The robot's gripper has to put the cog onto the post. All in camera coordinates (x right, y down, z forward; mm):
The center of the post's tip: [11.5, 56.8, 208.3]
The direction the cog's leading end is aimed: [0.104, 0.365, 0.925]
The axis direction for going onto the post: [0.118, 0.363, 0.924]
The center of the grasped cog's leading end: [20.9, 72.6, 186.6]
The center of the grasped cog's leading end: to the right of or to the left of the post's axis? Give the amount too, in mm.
Right, 11.0 mm
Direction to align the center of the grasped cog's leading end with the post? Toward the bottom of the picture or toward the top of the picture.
Up
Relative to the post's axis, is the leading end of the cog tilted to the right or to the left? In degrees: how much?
Left, 1°
